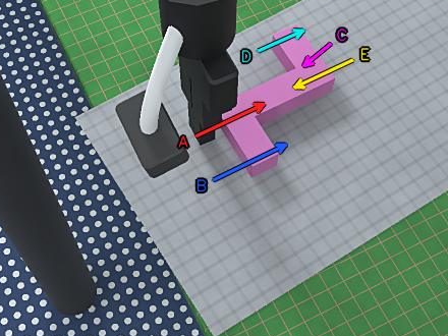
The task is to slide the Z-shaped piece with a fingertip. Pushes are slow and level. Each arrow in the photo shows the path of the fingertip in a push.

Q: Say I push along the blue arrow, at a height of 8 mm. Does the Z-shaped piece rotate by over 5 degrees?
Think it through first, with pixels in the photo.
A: The push goes from [213, 179] to [285, 144].
In the photo, it goes mostly right.
The center of mass is at [274, 98].
The push's line passes below the center of mass.
Pushing right, below the center of mass, turns it counterclockwise.
Answer: Yes
